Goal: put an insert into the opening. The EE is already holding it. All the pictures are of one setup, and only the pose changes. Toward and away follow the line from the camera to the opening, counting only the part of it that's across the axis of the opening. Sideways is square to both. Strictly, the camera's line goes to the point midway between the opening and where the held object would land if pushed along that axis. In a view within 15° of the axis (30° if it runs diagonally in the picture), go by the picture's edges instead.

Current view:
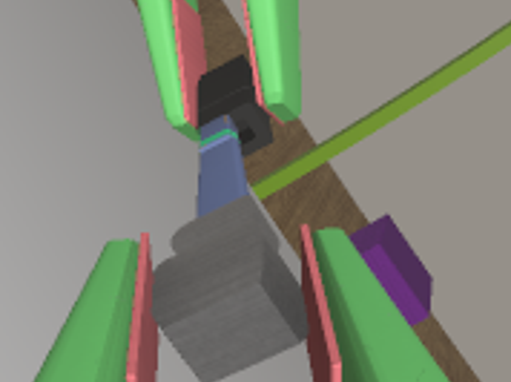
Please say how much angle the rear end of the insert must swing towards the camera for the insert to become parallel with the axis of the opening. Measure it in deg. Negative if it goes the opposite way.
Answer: -2

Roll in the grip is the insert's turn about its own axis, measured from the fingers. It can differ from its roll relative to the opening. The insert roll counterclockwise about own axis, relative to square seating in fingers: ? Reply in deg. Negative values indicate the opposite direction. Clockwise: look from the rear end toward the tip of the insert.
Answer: 26

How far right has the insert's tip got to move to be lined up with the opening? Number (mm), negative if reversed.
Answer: 2.6
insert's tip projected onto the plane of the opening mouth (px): (217, 104)
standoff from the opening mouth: 9.9 mm

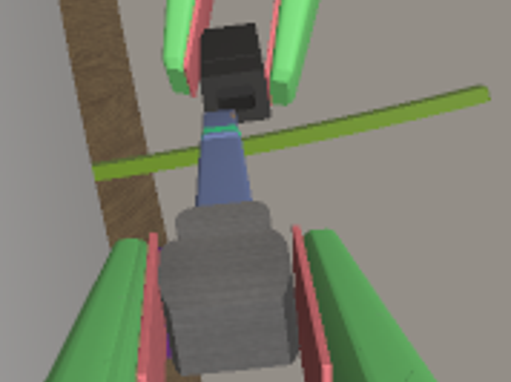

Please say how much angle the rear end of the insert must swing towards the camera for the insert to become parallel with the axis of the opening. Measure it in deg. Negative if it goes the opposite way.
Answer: -1

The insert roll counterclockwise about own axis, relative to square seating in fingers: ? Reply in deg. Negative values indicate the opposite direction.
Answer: 4

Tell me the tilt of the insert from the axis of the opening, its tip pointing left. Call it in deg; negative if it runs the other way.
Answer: -1

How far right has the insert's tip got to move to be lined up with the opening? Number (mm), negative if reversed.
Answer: 2.7
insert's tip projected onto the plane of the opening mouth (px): (219, 113)
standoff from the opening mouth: 3.0 mm

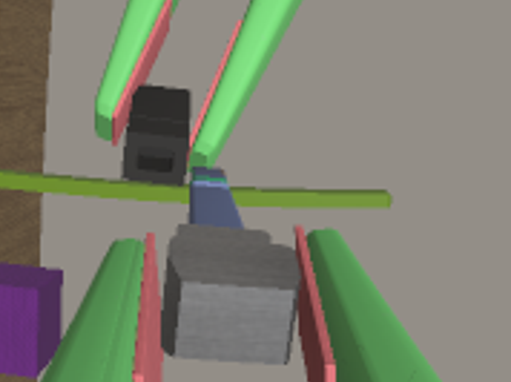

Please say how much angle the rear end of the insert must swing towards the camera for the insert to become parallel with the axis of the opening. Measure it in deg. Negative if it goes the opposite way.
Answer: -10

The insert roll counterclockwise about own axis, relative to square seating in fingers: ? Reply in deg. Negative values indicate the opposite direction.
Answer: -9

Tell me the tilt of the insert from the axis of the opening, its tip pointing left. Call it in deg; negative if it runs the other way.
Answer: 2

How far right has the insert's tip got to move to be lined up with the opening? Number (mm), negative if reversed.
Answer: -8.2
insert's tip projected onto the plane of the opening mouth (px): (206, 166)
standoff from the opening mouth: 4.6 mm

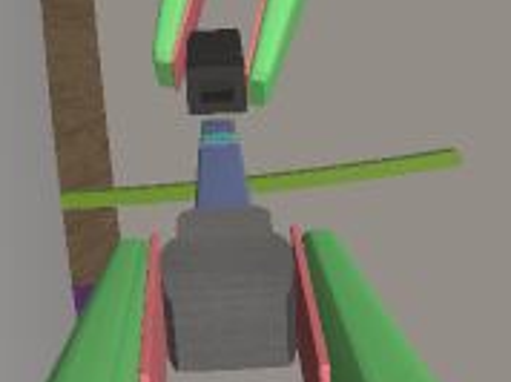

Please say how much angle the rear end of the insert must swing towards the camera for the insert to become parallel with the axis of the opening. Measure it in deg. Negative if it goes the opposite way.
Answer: 0

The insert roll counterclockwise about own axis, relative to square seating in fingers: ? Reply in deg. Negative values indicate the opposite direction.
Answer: 0

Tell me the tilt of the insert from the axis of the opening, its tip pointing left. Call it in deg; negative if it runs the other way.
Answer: 0

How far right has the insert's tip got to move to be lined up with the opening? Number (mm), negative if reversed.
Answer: 0.0
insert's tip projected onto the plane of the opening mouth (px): (216, 90)
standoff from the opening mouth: 17.8 mm

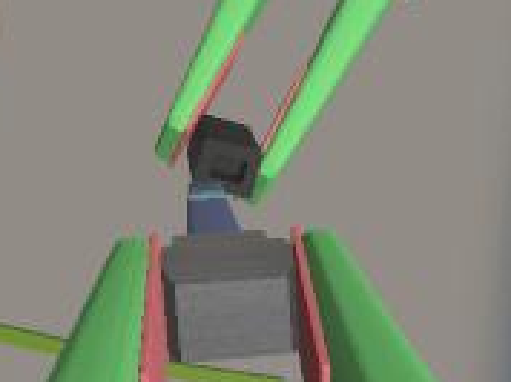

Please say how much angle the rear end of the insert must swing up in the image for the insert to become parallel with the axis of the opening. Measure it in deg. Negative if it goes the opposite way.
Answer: -2

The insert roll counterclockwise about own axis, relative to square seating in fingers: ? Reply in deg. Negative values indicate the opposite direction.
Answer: 0

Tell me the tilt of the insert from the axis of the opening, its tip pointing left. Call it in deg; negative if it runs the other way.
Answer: -1

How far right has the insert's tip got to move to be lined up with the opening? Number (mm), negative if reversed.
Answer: 4.5
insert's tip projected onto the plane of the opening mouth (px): (201, 176)

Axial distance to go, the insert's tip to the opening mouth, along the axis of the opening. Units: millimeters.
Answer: Hard to tell when looking along the axis: probably 4 to 22 mm. A look from the side would settle it.

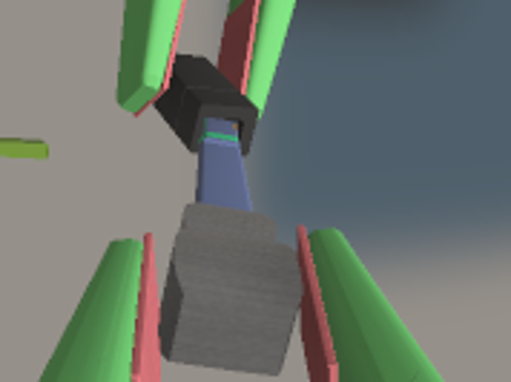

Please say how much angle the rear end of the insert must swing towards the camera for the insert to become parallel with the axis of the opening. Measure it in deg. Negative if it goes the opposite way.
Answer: -16

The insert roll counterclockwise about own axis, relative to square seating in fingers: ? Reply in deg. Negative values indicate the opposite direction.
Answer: -14

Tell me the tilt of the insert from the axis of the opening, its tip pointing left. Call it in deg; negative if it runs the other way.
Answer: -13

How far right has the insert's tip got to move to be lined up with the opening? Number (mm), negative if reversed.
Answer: 0.6
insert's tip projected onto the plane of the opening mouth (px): (214, 124)
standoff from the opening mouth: 1.7 mm

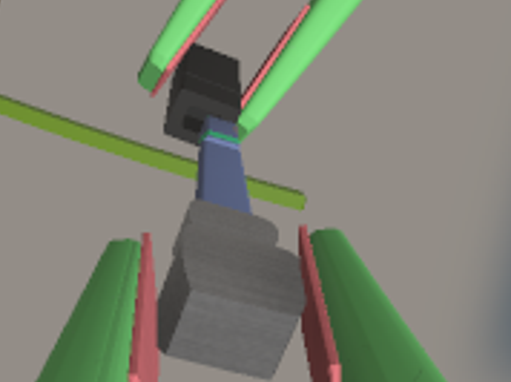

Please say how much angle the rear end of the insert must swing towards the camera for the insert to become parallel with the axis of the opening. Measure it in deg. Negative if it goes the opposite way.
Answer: -2

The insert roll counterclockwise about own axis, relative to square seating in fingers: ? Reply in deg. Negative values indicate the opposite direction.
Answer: -21

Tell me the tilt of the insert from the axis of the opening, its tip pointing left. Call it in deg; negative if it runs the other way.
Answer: 2

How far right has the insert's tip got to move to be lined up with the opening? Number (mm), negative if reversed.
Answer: -2.6
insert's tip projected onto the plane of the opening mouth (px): (218, 119)
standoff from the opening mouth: 3.9 mm

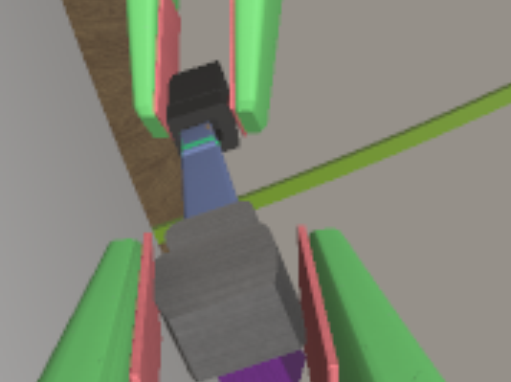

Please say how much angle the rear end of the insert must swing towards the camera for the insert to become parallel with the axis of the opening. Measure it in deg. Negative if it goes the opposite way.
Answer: -1

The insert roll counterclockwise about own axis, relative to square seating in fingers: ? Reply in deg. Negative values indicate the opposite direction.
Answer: 17

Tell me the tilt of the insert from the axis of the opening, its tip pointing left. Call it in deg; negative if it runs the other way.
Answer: 2

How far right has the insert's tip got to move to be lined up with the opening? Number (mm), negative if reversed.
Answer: 0.9
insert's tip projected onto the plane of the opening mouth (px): (196, 111)
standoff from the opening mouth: 10.9 mm
